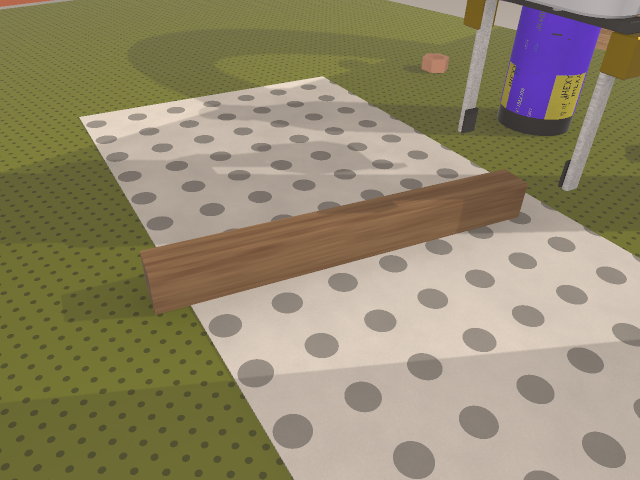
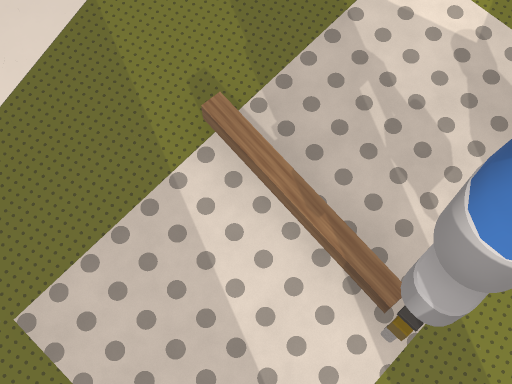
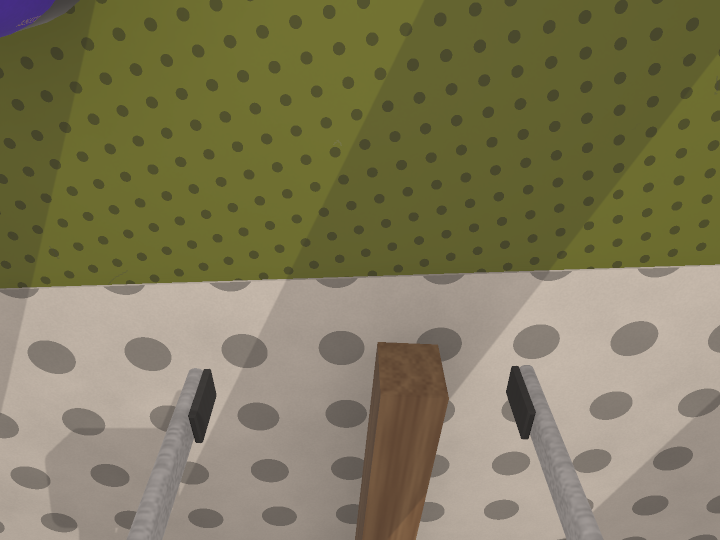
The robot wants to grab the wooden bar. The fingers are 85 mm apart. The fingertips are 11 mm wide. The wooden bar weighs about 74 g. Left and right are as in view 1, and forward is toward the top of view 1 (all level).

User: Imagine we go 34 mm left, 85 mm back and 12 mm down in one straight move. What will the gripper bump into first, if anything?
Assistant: The wooden bar
